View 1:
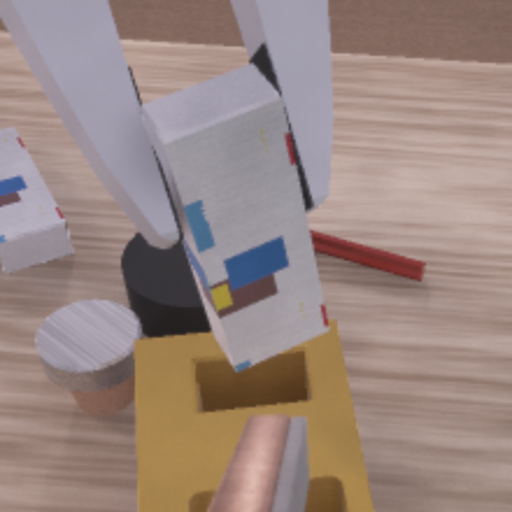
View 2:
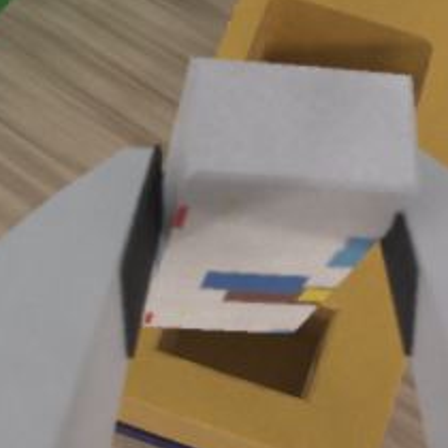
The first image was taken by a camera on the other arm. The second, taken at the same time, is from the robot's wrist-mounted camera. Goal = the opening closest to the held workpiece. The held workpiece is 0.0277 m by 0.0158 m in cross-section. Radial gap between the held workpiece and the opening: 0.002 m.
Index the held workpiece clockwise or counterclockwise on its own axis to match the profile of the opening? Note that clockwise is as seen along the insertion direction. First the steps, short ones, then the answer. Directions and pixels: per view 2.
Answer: Across its leading end, its midline runs from (148, 285) to (287, 293)
Matched to the opening, that would run from (152, 264) to (284, 314)
So it's rolled about 18° counterclockwise
Answer: Clockwise

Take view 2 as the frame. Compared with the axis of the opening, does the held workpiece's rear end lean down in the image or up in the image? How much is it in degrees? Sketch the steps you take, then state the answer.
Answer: Leading end at (218, 289)
50 mm back along its center line: (269, 193)
If it were straight, that would be at (226, 188)
The difference has a component of 4.5 px down in the image
At about 6.67 px/mm, that's 4.5 / 6.67 = 0.7 mm
Its rear end leans asin(0.7 / 50) = 1° that way, so its leading end points up in the image
Answer: 1 degree down

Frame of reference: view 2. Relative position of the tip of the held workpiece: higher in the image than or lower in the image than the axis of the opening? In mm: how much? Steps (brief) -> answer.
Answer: Leading end at (218, 289), opening at (246, 329)
Gap along the axis ≈ 17.2 mm
Pushed straight in, it lands at (216, 313)
Its miss has a component of 15.8 px up in the image
Scale that way ≈ 4.77 px/mm
Offset = 15.8 / 4.77 = 3.3 mm
Answer: 3.3 mm higher

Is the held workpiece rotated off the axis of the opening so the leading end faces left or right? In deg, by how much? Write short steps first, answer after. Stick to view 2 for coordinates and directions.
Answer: Leading end at (218, 289)
50 mm back along its center line: (269, 193)
If it were straight, that would be at (226, 188)
The difference has a component of 43.6 px right
At about 7.19 px/mm, that's 43.6 / 7.19 = 6.1 mm
Its rear end leans asin(6.1 / 50) = 7° that way, so its leading end points left
Answer: 7 degrees left
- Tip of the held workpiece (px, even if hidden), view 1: (272, 335)
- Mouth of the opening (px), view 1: (252, 378)
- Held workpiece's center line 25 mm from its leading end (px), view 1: (253, 266)
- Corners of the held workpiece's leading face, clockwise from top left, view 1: (218, 338), (304, 300), (326, 331), (238, 371)
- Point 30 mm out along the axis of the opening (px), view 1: (242, 299)
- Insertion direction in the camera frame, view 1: [-0.02, 0.64, 0.77]
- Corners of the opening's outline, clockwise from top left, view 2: (189, 260), (336, 309), (306, 399), (155, 348)
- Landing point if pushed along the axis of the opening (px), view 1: (276, 379)

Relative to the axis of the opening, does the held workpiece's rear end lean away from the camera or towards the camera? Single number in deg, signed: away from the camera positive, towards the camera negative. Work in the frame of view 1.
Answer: -2

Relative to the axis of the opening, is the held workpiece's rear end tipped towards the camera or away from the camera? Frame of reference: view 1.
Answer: Towards
